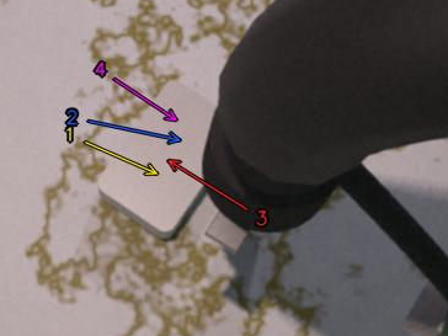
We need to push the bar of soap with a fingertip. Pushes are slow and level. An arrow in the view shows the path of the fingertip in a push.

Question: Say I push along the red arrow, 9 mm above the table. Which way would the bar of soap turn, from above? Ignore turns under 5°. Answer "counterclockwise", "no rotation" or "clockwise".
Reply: no rotation
